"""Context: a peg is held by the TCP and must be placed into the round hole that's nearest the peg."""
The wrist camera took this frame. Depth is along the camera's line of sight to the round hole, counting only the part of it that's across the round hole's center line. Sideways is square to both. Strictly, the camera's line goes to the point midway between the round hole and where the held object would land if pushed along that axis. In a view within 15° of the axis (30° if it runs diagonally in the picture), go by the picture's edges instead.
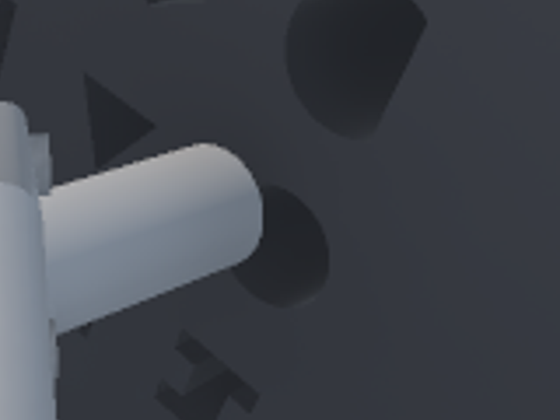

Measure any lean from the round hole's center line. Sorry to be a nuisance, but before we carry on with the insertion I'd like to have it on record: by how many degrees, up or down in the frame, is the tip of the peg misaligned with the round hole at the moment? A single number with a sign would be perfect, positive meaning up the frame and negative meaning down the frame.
-3°
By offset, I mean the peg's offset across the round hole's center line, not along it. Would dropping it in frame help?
Yes
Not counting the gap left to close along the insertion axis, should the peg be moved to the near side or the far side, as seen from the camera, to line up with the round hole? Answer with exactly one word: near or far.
near
